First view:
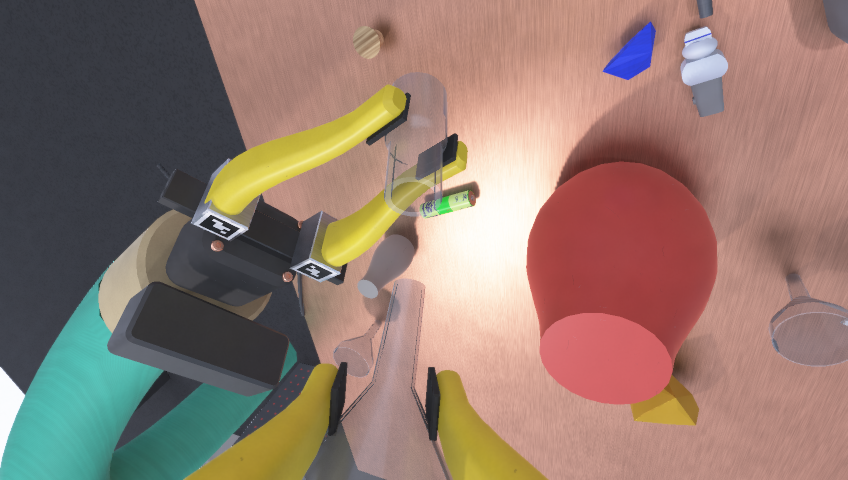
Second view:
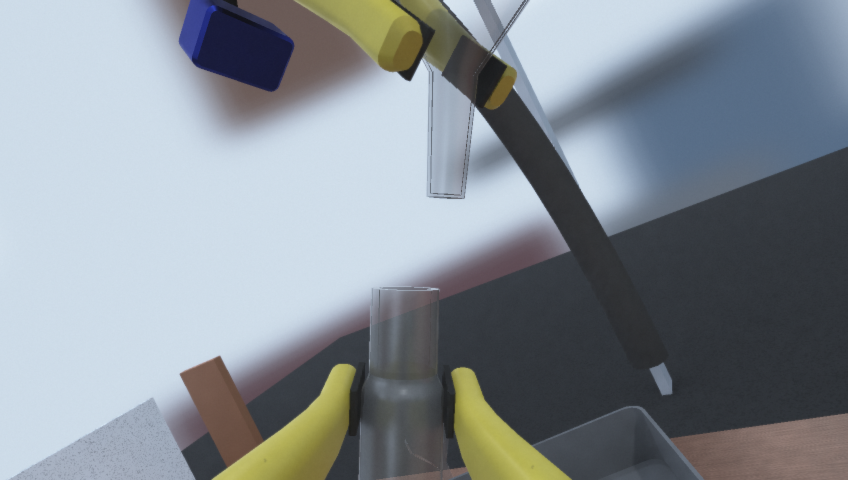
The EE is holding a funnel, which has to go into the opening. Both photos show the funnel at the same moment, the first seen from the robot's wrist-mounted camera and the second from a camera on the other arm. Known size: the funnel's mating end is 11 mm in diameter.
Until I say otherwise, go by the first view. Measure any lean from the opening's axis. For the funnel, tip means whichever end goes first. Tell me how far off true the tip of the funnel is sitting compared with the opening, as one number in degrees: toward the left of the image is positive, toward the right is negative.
-6°

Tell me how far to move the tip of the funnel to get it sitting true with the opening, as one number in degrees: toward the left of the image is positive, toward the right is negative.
6°

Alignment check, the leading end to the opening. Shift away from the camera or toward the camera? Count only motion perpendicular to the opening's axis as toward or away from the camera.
toward

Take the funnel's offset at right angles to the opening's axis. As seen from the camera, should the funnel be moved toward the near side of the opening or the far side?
near

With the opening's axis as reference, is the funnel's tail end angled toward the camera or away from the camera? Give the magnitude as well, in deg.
away, 9°

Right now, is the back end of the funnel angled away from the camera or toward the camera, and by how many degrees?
Away from the camera, 9 degrees
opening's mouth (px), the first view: [413, 197]
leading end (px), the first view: [409, 285]
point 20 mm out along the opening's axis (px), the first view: [410, 255]
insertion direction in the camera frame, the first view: [0.02, -0.80, 0.60]
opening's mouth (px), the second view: [405, 288]
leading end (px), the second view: [445, 197]
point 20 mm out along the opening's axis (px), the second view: [407, 207]
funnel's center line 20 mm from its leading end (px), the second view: [451, 107]
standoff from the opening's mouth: 21.4 mm
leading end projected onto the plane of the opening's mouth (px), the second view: [443, 291]
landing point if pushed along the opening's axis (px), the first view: [412, 225]

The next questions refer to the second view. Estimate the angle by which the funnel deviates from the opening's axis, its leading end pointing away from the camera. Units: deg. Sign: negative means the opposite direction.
11

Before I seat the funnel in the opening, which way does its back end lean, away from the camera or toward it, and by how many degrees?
Toward the camera, by 11 degrees.

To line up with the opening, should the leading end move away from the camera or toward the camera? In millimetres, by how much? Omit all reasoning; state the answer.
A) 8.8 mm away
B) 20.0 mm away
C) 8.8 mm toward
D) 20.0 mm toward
A

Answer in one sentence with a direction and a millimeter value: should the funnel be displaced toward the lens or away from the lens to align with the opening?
It should be displaced 8.8 mm away from the lens.
